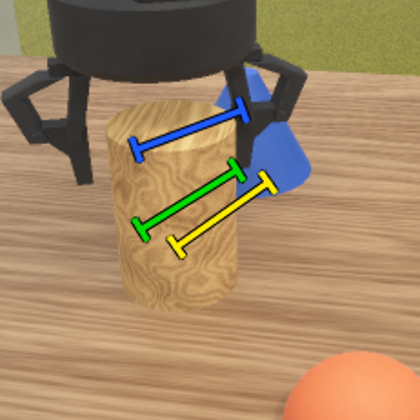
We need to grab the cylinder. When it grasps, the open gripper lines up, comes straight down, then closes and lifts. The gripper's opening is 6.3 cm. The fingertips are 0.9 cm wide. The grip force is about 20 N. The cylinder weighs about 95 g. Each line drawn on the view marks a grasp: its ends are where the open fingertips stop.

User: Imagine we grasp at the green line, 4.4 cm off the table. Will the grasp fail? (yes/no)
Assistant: no
